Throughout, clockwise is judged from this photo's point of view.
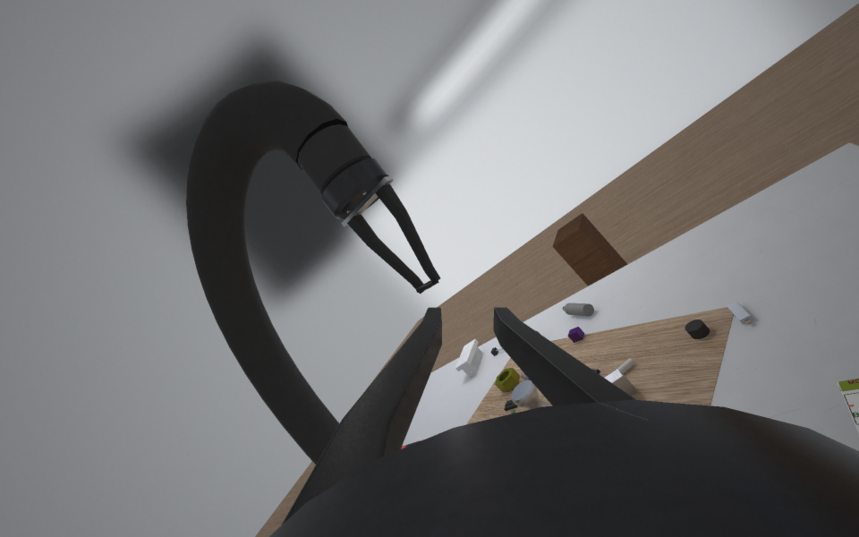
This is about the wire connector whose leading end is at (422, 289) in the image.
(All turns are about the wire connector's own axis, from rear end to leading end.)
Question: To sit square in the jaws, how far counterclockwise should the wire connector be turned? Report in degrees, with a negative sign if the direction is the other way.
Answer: +14
